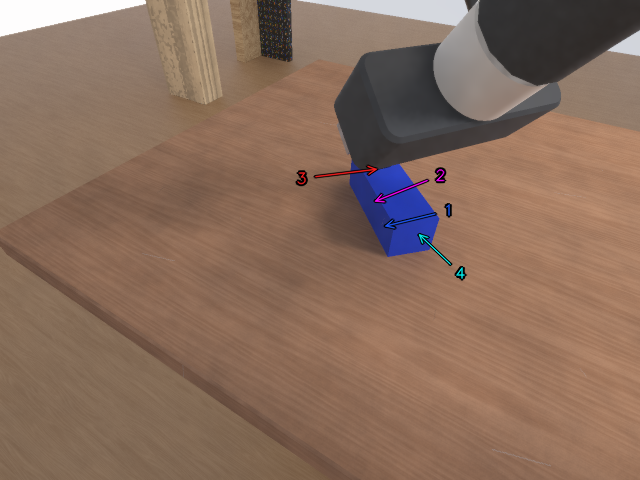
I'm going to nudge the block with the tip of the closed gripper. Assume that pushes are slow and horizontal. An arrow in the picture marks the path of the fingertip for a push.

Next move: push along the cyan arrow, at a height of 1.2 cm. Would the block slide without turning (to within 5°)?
Yes
